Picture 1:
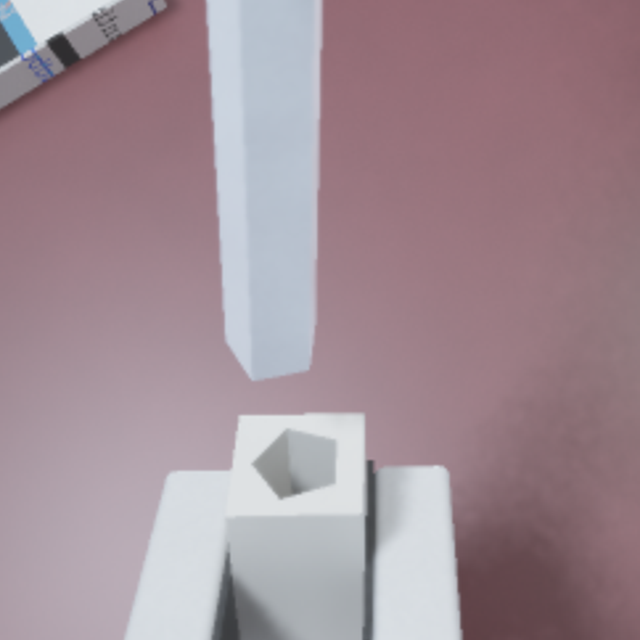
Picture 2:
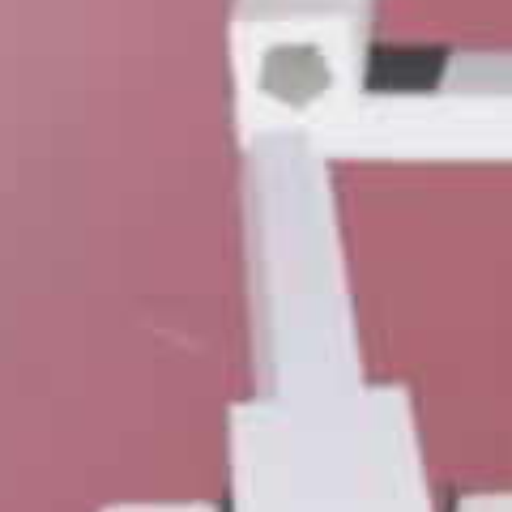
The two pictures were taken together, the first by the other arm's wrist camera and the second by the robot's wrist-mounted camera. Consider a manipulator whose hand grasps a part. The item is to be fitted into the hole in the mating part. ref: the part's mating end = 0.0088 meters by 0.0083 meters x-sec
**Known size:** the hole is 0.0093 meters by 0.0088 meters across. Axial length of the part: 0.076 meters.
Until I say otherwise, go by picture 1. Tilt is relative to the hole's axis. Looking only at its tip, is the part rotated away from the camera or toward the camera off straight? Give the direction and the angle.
Away from the camera, 9°
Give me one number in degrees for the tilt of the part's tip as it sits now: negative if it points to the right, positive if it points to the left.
+2°
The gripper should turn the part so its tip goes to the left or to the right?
So the tip goes to the right.
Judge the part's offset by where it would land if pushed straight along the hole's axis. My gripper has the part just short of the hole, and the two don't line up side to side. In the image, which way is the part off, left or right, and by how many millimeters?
Left, 1.5 mm
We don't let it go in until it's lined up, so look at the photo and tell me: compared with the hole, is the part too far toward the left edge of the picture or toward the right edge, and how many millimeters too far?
Toward the left edge, 1.5 mm
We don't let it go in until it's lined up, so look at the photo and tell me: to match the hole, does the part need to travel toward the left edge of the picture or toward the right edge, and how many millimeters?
Toward the right edge, 1.5 mm
